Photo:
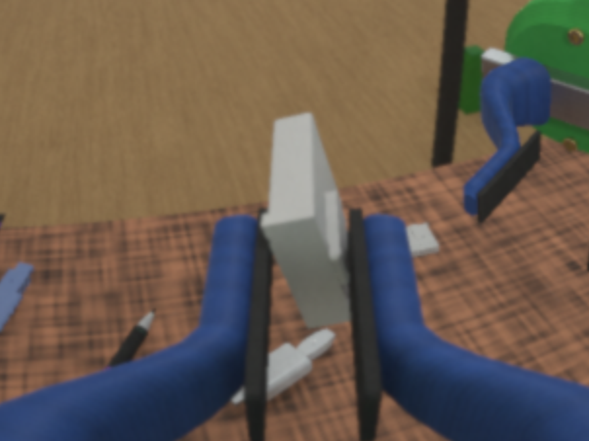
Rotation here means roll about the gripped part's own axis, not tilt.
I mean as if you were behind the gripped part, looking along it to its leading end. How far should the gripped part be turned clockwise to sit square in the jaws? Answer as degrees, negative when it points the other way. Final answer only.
15
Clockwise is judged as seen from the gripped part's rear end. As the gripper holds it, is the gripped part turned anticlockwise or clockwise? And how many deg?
Anticlockwise, 15°
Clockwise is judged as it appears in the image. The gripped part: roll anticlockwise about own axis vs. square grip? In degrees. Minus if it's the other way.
15
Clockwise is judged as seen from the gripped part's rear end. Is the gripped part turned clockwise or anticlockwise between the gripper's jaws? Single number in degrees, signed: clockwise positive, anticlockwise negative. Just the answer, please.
-15
